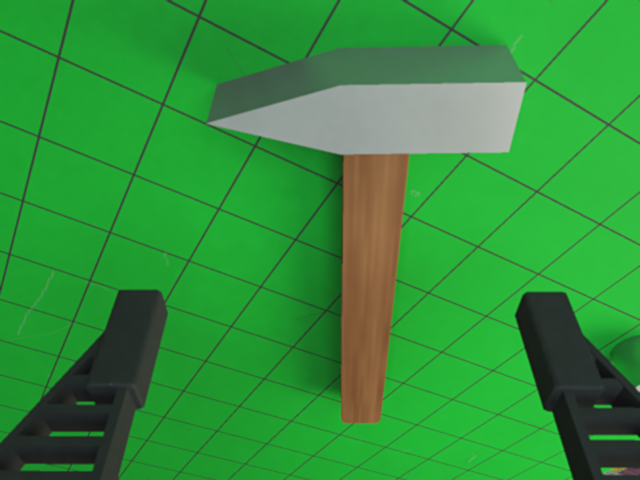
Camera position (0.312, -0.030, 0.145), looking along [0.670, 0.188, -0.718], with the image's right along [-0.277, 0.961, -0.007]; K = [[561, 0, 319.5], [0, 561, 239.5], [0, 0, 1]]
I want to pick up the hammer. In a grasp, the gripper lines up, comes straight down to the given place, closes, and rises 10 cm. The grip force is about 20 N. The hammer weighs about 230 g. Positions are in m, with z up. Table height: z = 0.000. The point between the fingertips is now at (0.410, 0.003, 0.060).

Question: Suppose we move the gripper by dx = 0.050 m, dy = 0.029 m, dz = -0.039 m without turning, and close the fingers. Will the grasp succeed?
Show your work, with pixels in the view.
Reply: Open fingertips: (257, 318) and (490, 319)
Their height above the table: 0.020 m
Way in: clear.
Between the pads: nothing. They close 0.005 m short of it.
Answer: No.

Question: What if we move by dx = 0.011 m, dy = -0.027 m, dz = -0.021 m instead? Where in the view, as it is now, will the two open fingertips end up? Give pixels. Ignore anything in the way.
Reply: (76, 247) and (386, 248)

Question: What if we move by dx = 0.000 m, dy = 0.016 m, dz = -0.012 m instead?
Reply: (238, 278) and (562, 280)

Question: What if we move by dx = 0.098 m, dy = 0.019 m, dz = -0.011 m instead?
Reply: (197, 450) and (419, 452)

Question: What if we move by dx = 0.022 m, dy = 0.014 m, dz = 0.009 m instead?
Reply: (206, 393) and (532, 395)

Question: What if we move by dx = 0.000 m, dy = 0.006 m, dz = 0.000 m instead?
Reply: (190, 306) and (539, 308)

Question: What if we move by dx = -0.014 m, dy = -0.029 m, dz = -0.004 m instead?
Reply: (41, 222) and (426, 223)

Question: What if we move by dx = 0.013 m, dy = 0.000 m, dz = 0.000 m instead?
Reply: (161, 332) and (492, 334)
